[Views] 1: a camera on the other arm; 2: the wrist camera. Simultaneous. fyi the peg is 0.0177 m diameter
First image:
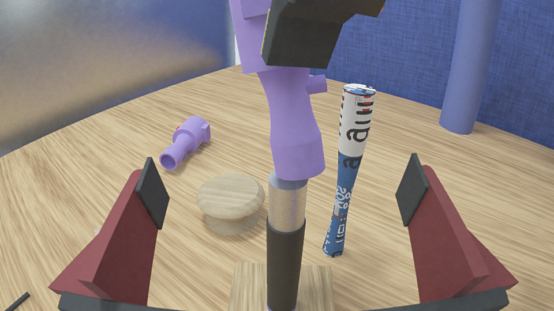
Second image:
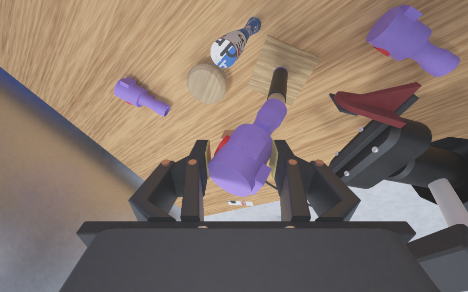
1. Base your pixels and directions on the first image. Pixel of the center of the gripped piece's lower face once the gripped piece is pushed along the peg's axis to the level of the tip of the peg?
(300, 176)
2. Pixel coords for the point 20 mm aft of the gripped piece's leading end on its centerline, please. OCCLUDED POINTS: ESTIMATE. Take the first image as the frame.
(293, 127)
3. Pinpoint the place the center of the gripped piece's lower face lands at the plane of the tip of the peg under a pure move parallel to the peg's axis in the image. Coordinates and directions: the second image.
(275, 107)
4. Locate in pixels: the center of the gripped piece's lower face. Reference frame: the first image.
(300, 170)
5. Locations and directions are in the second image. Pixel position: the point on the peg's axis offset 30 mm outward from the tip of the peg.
(271, 130)
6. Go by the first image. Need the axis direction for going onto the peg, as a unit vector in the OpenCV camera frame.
[-0.01, 0.86, 0.52]
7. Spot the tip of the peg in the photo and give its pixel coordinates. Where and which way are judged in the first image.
(288, 178)
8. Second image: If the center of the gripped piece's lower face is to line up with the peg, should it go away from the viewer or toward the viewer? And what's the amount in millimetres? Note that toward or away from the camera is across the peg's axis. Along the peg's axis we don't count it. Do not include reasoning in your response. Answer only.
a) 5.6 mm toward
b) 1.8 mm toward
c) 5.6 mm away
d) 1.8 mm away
c
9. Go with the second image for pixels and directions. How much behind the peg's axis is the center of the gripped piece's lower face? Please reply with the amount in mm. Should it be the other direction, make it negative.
-5.6
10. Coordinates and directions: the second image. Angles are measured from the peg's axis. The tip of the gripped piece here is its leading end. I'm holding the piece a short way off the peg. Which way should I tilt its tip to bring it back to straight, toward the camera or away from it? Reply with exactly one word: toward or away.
away
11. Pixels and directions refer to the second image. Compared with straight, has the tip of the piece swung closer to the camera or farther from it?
closer
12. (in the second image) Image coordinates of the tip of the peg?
(274, 112)
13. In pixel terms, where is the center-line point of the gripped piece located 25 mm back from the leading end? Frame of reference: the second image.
(264, 125)
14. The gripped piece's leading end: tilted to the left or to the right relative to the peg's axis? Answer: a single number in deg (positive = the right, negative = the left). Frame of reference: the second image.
15
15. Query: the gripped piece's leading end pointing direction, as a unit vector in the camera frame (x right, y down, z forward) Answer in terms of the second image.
[0.49, -0.65, 0.58]
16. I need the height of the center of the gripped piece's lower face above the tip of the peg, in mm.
3.3 mm
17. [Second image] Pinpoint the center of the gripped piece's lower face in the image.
(275, 109)
